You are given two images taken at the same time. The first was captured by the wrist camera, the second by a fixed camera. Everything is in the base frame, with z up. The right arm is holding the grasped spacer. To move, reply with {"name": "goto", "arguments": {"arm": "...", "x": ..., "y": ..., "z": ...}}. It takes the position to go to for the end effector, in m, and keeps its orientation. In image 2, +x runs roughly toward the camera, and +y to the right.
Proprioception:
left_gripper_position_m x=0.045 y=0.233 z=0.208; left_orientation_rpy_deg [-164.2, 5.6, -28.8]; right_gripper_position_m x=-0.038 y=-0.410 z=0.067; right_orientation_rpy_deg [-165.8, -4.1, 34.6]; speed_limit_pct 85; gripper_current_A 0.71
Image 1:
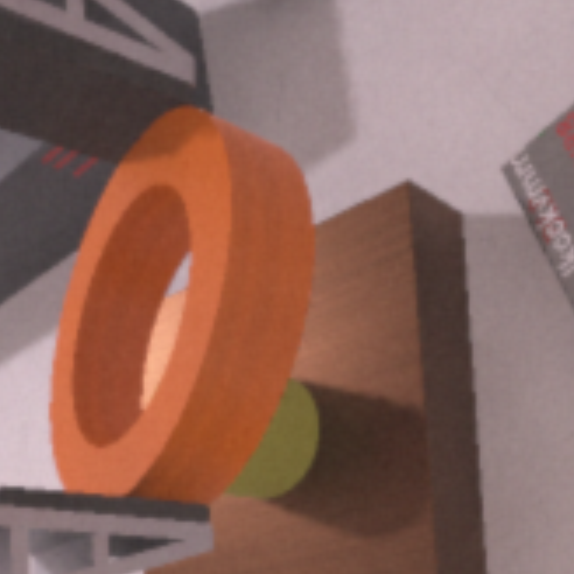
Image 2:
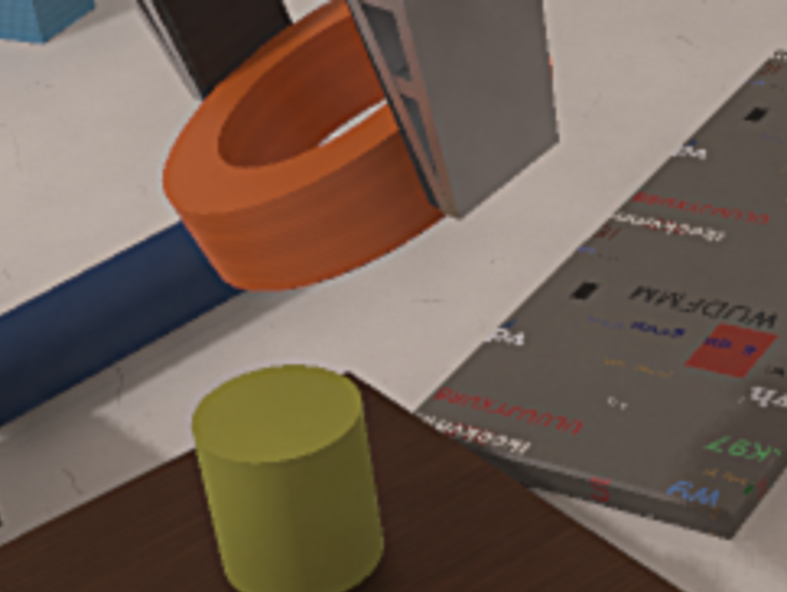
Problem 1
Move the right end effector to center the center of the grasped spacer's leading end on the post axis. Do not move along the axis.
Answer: {"name": "goto", "arguments": {"arm": "right", "x": -0.025, "y": -0.425, "z": 0.067}}

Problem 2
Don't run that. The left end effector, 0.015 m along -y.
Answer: {"name": "goto", "arguments": {"arm": "left", "x": 0.045, "y": 0.218, "z": 0.208}}
